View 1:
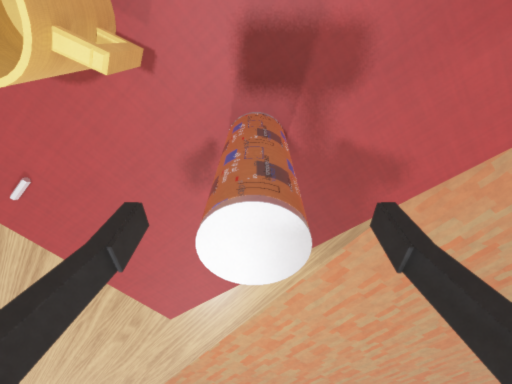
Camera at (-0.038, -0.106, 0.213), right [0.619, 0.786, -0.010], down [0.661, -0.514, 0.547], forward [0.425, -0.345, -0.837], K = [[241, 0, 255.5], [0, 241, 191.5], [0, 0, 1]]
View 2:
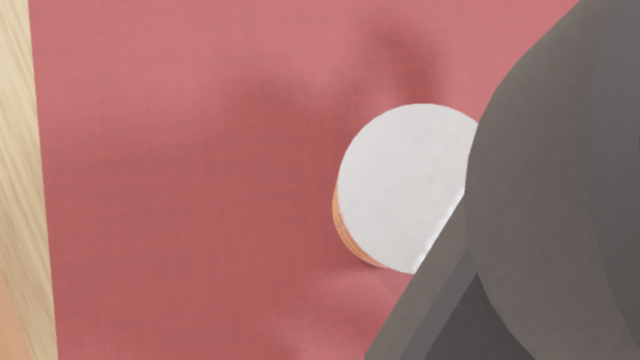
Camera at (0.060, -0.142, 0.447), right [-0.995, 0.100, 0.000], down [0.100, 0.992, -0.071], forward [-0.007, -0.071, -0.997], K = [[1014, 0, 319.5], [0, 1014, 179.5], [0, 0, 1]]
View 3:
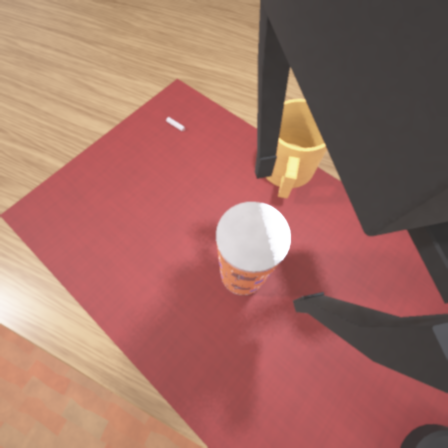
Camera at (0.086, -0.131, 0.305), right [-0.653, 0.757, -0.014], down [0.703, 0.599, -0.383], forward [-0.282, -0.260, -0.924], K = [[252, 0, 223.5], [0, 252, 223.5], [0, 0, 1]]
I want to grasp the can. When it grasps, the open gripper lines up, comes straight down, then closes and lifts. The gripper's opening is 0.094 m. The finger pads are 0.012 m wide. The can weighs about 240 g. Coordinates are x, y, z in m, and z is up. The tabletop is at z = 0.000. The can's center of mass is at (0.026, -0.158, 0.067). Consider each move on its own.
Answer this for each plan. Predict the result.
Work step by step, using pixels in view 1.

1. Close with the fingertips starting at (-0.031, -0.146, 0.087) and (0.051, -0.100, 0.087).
Open fingertips: (204, 105) and (359, 169)
Their height above the table: 0.087 m
Way in: clear.
Between the pads: nothing. They close 0.006 m to the side of it.
Answer: The fingers miss it, and close on air.

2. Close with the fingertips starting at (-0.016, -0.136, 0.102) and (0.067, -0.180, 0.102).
Open fingertips: (235, 126) and (266, 261)
Their height above the table: 0.102 m
Way in: clear.
The fingers overlap it by 0.032 m from their tips.
Width at the pads: 0.052 m
Once gripped, the pads press on it head-on.
Weight: about 240 g
Center of mass: (255, 176), 0.001 m horizontally from the middle of where it's gripped
The pads can hold that.
Answer: It's held firmly, and lifts cleanly.
